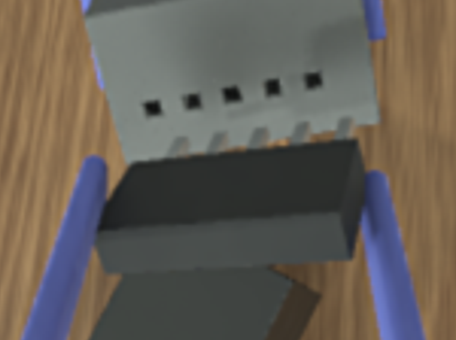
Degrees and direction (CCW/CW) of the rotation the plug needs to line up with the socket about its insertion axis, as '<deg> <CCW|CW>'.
3 CW
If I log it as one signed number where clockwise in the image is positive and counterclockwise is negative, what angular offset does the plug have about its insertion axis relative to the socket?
-3°
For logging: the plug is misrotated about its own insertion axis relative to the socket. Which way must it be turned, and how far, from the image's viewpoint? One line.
clockwise 3 degrees
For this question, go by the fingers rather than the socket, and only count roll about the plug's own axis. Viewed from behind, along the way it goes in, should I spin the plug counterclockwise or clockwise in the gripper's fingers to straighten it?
clockwise
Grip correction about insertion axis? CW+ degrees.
+17°
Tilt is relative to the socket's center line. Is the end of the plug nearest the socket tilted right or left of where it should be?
right
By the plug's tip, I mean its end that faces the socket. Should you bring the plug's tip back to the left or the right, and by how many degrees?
The left, 12°
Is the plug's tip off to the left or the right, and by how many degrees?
The right, 12°
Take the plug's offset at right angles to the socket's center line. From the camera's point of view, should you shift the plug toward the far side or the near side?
The near side
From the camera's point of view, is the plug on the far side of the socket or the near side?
The far side
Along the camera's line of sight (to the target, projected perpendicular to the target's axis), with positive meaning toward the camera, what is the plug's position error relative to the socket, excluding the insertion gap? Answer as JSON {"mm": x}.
{"mm": -2}
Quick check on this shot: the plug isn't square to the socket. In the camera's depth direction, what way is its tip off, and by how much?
Toward the camera, 2°
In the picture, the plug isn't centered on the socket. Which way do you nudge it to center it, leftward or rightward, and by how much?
Leftward, 6 mm
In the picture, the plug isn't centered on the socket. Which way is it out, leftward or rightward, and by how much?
Rightward, 6 mm
